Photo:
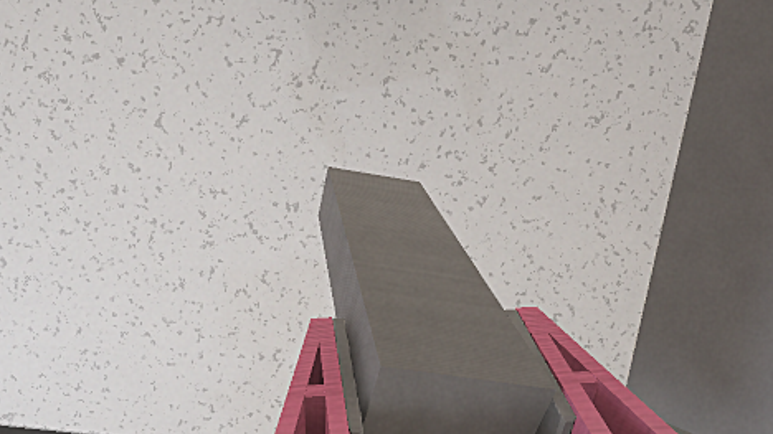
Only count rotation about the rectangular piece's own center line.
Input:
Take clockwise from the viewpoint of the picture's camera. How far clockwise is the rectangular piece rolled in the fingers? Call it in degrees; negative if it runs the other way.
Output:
12
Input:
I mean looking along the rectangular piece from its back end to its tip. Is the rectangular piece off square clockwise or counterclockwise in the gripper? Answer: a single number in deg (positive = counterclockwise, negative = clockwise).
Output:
-12
